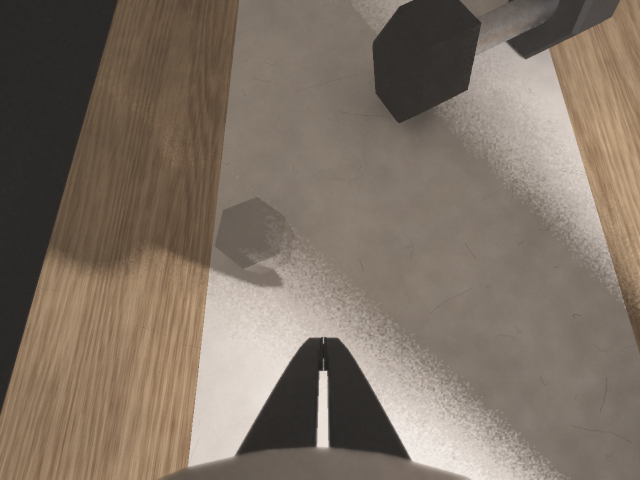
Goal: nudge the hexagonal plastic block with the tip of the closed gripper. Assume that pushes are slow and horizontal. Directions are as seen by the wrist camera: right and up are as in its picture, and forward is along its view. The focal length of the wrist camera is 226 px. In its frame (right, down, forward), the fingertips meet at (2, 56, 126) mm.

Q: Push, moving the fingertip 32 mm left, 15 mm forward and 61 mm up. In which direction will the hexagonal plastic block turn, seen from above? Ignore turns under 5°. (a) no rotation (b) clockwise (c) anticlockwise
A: c

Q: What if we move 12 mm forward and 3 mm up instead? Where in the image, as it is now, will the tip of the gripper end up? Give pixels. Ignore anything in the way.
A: (323, 326)

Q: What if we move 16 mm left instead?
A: (294, 340)

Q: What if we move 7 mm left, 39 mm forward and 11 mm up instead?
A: (312, 302)

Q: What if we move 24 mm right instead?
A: (367, 340)

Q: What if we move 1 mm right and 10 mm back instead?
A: (326, 349)
